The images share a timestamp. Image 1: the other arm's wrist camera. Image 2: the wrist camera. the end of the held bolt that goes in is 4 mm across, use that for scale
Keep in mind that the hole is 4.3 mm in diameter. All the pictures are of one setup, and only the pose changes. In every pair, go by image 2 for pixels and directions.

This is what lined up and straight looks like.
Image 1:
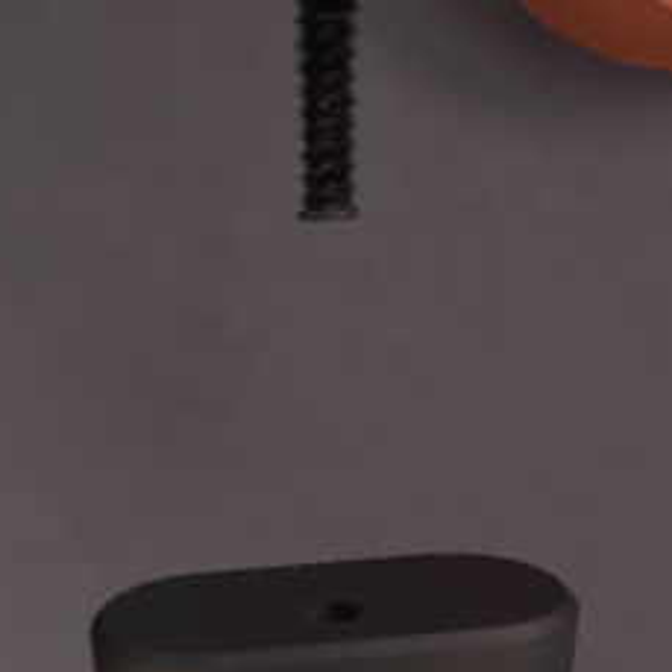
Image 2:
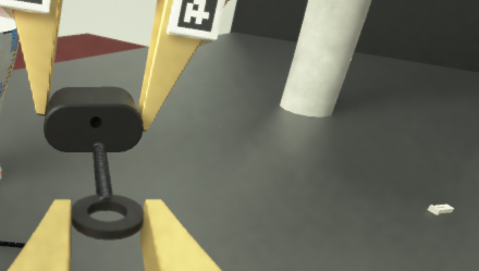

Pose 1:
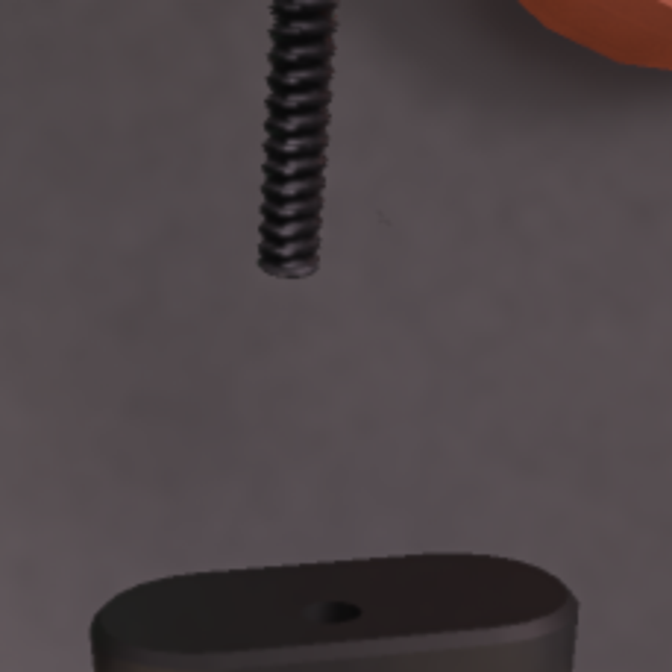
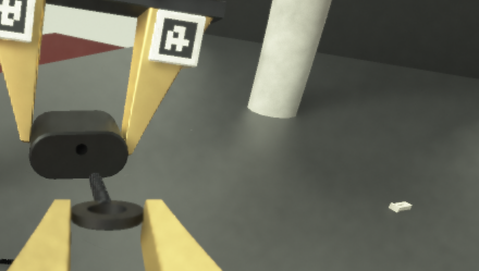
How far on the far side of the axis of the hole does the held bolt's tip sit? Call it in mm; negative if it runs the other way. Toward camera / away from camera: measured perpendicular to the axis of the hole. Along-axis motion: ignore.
1.4

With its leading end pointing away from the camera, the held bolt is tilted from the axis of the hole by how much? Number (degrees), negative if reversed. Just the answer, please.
15

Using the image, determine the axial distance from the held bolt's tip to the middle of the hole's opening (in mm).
22.7 mm

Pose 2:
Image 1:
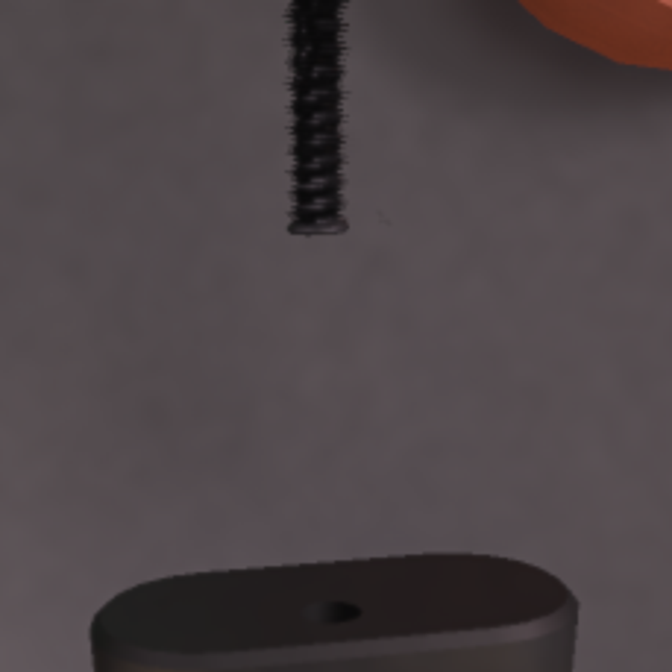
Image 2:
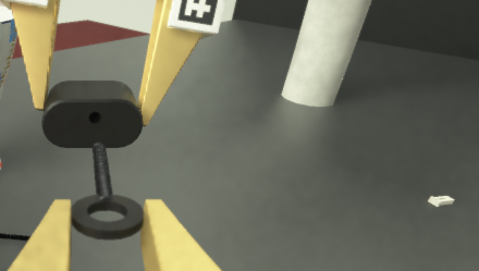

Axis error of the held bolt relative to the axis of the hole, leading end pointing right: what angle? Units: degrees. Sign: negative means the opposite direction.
0

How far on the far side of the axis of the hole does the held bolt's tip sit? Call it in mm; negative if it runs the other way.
1.3

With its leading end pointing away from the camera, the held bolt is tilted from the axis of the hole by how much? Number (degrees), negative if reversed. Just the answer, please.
2

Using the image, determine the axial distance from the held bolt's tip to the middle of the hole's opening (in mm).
24.6 mm

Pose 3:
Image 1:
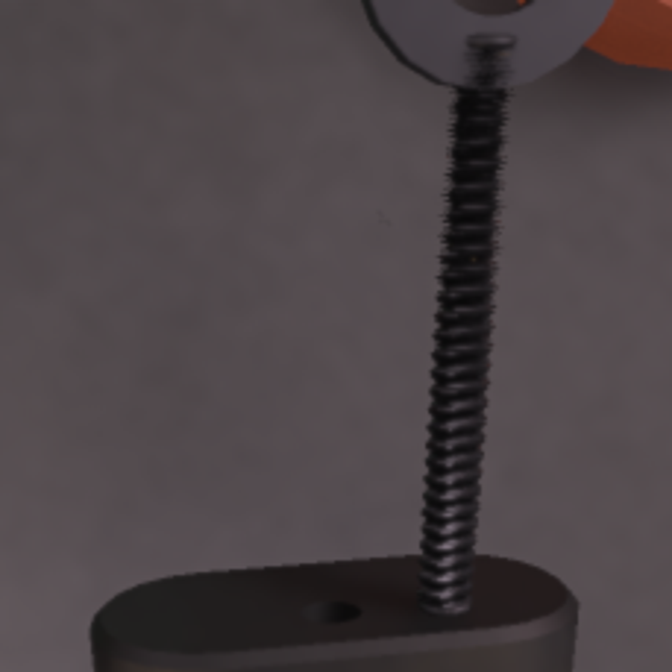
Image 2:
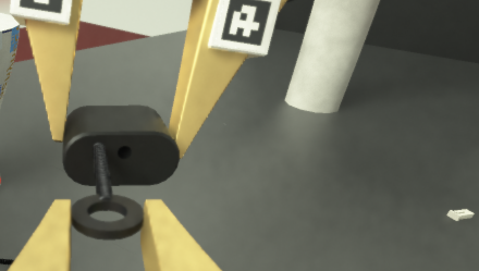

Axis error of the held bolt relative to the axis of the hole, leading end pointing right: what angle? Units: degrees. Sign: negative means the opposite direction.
1

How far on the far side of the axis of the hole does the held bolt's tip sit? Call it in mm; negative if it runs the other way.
-3.3

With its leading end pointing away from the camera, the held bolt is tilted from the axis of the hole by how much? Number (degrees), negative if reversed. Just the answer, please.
2

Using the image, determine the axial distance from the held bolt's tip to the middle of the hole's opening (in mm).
0.2 mm

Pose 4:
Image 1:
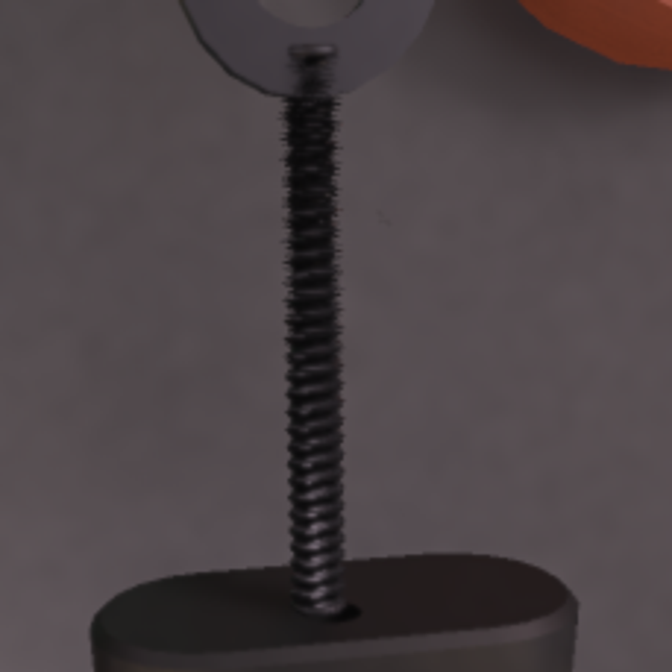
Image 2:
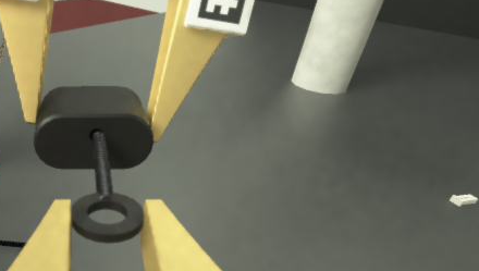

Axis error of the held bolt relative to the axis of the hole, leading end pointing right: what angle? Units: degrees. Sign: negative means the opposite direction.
0

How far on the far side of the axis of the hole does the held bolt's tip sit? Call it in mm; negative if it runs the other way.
0.7

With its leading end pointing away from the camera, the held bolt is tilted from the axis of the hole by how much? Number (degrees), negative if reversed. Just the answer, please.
-1

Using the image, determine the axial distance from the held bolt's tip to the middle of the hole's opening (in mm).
0.2 mm

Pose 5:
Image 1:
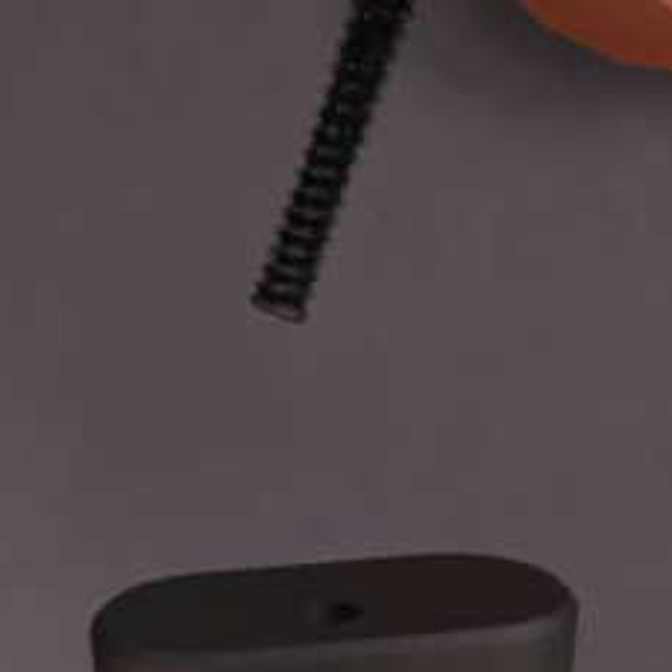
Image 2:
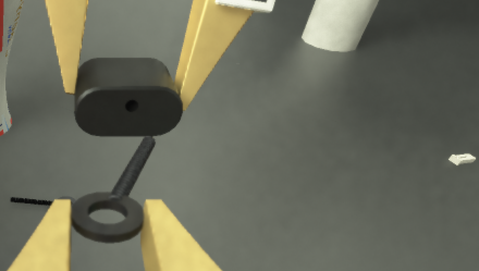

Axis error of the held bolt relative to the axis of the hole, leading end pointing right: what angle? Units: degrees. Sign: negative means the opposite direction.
19

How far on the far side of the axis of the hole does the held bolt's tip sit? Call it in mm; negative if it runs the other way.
2.4

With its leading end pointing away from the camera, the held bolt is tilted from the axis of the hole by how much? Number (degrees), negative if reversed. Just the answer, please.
12

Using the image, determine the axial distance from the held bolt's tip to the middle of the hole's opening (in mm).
20.1 mm
